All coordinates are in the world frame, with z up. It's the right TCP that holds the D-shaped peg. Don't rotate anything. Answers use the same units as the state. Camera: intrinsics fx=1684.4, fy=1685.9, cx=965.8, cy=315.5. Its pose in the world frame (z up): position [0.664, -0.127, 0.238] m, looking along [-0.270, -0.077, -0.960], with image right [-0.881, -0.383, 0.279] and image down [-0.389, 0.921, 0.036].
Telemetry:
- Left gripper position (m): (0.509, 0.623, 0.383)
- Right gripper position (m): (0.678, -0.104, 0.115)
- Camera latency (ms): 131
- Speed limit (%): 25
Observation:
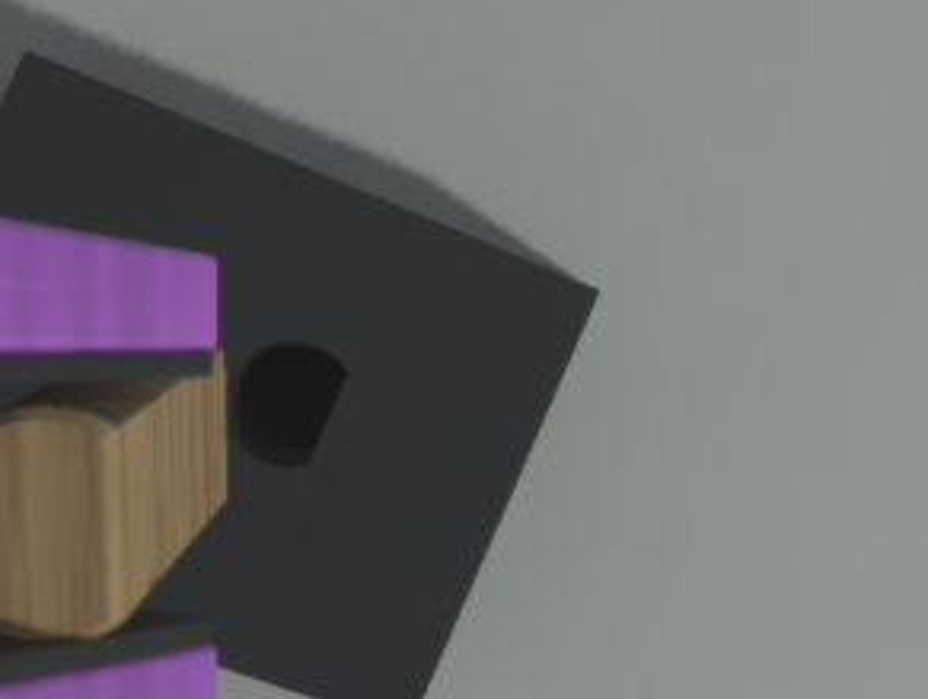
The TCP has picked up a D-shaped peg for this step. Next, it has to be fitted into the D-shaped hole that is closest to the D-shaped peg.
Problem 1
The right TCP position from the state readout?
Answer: (0.678, -0.104, 0.115)
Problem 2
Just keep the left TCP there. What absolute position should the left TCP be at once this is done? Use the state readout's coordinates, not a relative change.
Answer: (0.509, 0.623, 0.383)
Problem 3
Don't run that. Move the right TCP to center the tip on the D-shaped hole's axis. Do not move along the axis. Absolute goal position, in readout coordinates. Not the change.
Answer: (0.675, -0.100, 0.115)
